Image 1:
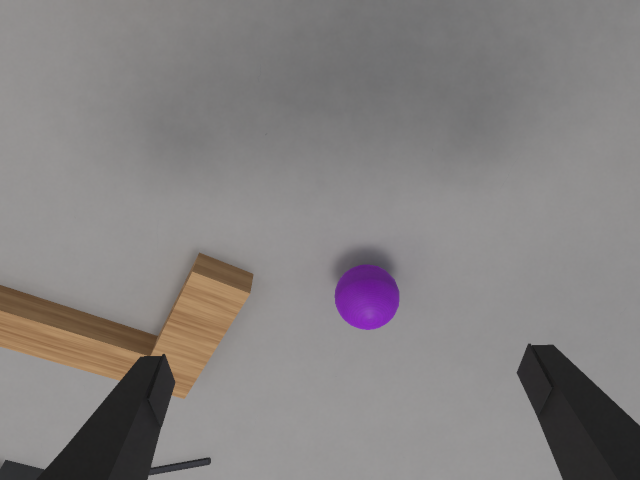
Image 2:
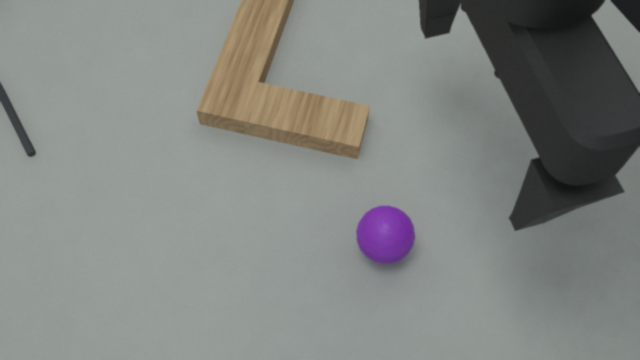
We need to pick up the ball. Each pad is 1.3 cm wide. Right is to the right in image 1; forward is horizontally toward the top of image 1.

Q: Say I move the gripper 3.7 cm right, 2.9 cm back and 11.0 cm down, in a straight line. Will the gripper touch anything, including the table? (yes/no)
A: yes
